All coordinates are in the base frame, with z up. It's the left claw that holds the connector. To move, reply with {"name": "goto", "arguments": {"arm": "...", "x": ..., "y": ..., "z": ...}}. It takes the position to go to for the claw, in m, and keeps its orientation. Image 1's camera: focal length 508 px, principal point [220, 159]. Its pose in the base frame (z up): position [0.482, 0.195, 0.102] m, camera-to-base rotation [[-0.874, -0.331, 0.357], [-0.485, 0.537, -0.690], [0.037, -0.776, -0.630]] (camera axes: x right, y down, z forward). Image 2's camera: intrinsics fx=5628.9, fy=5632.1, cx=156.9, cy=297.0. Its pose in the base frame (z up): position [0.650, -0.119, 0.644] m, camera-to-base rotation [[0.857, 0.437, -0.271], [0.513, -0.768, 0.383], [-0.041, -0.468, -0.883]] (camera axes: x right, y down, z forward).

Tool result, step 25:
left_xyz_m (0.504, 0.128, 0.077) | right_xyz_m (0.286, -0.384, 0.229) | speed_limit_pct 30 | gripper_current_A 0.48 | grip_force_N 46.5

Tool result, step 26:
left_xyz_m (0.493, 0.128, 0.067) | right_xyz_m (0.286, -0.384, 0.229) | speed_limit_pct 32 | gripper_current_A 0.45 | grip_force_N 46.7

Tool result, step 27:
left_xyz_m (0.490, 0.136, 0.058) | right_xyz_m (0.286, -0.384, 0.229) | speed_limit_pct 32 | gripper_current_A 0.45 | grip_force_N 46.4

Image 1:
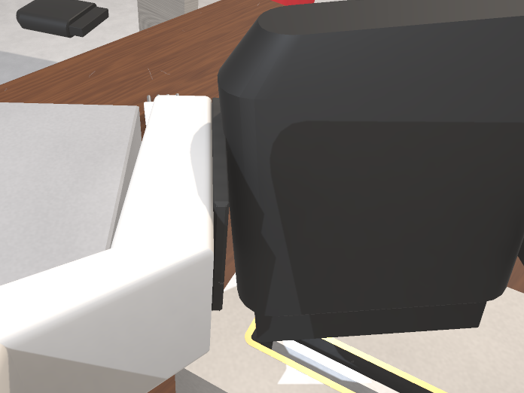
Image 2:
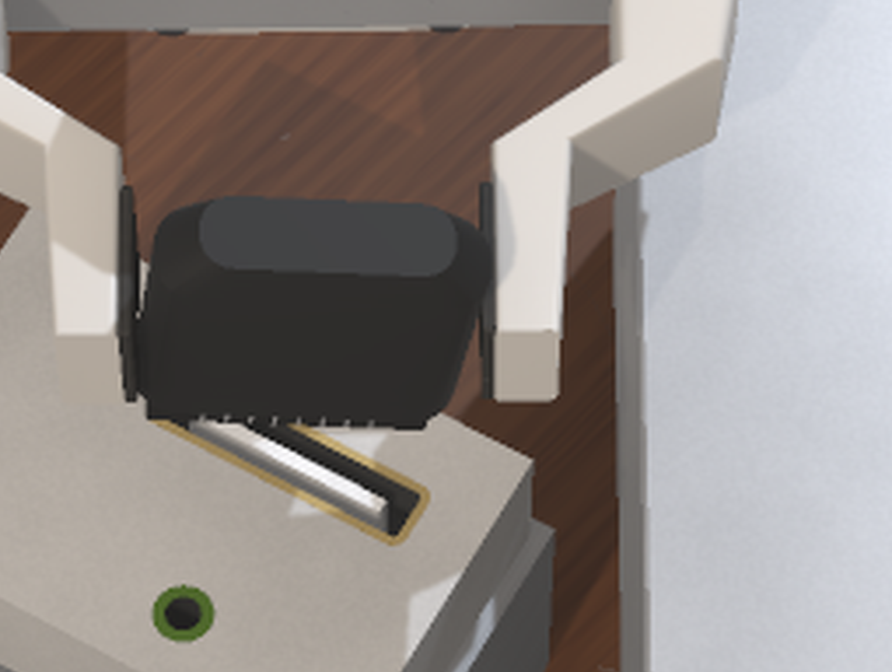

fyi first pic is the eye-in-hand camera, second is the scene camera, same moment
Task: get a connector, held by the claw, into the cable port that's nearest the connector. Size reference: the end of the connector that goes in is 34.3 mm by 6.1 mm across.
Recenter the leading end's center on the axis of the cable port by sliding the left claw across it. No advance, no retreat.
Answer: {"name": "goto", "arguments": {"arm": "left", "x": 0.490, "y": 0.136, "z": 0.058}}

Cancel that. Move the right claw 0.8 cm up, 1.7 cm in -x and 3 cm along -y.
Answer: {"name": "goto", "arguments": {"arm": "right", "x": 0.269, "y": -0.414, "z": 0.237}}
